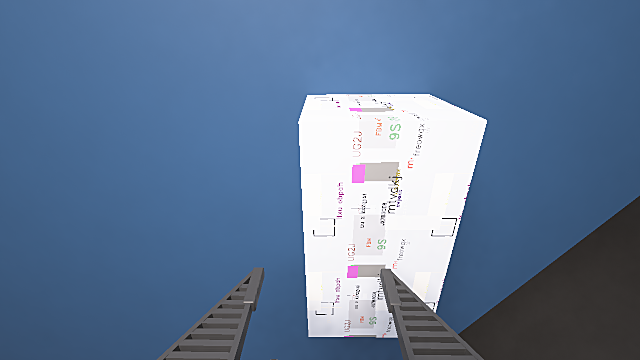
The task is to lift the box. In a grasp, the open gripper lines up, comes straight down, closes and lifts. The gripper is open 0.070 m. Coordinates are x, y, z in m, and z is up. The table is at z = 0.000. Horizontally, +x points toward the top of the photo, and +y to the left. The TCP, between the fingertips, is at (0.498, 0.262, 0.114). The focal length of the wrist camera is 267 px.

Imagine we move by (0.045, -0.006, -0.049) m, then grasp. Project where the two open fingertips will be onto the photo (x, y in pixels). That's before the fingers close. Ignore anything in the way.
(281, 170) and (382, 171)

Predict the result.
A finger hits the box on the way in.

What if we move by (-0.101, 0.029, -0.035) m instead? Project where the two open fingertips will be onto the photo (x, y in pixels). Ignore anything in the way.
(250, 325) and (329, 326)

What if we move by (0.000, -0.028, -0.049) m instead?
(313, 224) and (405, 224)
